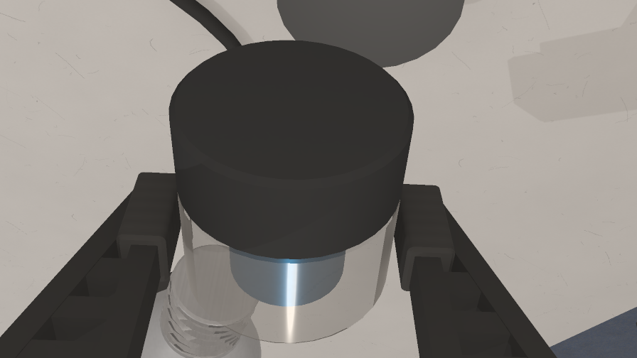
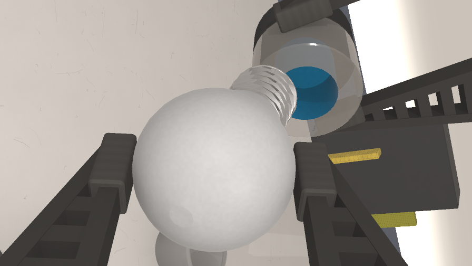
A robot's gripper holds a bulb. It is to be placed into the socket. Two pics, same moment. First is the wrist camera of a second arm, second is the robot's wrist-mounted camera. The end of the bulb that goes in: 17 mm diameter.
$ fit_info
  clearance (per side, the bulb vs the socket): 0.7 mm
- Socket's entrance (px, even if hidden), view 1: (287,260)
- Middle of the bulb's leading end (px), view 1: (217,282)
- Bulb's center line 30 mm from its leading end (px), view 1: (193,345)
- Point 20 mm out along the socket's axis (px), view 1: (284,333)
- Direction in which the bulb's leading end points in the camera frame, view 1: [0.28, -0.57, -0.77]
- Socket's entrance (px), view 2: (305,94)
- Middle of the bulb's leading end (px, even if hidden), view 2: (266,94)
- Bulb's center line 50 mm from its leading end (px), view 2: (187,208)
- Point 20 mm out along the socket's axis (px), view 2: (308,137)
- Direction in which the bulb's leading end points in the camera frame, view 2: [0.33, -0.46, 0.82]
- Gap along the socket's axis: 15 mm
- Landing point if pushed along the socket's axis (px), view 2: (267,64)
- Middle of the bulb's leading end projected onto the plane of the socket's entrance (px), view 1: (213,226)

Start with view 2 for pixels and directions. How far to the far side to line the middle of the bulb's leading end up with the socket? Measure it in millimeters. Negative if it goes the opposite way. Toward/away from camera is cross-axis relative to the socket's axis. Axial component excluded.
10

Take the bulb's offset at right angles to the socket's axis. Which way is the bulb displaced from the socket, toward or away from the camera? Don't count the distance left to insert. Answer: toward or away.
toward

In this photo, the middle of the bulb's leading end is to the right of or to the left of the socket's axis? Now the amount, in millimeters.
Left, 11 mm

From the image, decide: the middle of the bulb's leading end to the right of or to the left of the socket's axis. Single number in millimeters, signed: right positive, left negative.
-11

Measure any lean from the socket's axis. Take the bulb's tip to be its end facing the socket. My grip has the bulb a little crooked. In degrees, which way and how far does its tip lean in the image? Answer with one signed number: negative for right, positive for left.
-14°

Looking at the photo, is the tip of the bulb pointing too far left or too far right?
It's pointing too far right.

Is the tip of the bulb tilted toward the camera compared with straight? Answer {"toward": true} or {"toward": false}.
{"toward": false}

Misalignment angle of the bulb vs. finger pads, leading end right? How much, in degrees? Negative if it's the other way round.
20
